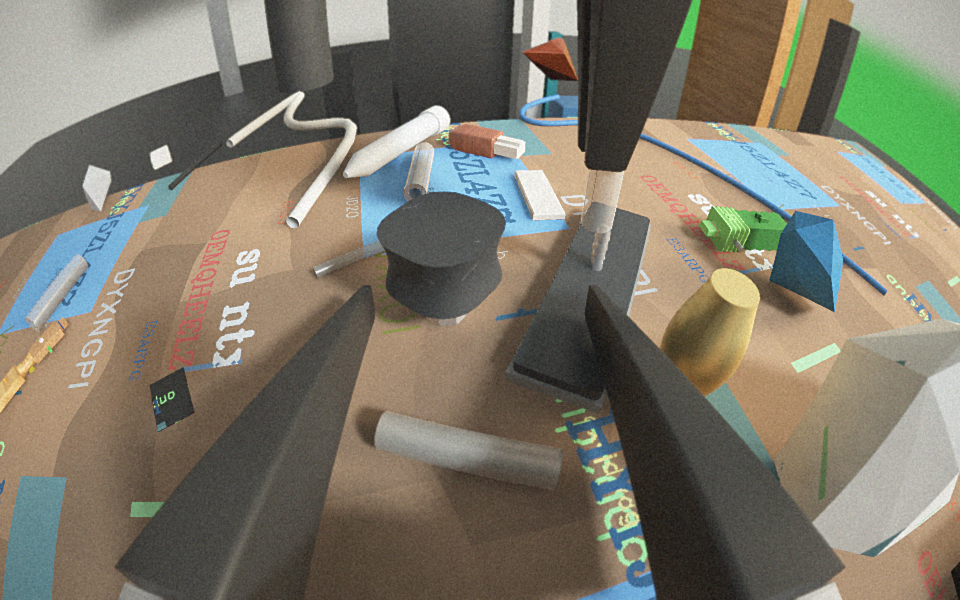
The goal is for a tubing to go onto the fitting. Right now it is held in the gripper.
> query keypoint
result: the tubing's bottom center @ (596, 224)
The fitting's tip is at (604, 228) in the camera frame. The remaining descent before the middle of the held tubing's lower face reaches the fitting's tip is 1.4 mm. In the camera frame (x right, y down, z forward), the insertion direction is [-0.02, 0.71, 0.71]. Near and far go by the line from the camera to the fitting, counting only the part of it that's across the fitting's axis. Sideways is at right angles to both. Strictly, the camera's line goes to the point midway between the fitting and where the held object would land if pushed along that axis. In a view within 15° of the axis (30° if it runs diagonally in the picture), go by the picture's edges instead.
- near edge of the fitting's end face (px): (603, 231)
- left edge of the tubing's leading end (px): (580, 220)
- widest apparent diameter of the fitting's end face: 13 px
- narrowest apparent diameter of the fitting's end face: 7 px
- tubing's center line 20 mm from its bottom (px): (605, 175)
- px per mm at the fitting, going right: 2.7
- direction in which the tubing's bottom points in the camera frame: [0.00, 0.70, 0.71]
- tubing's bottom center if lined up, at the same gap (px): (605, 225)
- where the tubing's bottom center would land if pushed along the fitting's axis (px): (595, 227)
